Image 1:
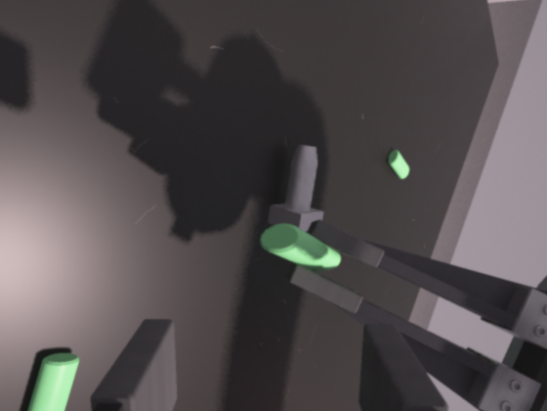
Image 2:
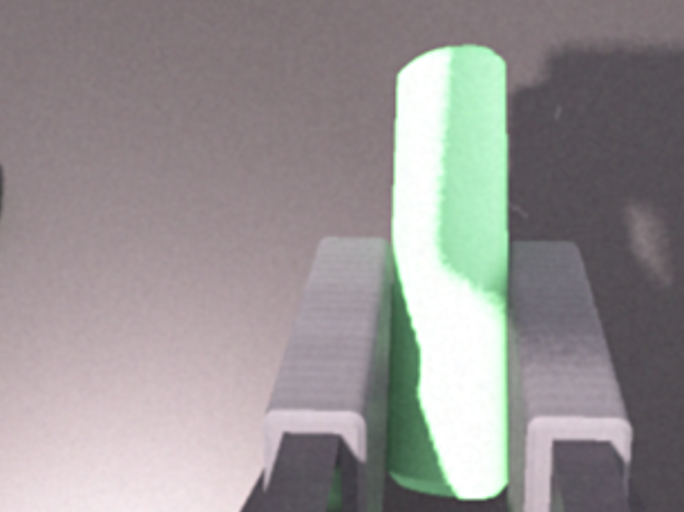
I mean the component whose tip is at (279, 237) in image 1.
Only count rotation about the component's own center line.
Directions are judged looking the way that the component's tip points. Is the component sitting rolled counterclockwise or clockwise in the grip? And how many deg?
27° clockwise
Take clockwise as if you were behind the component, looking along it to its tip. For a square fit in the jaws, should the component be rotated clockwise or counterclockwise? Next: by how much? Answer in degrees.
27° counterclockwise
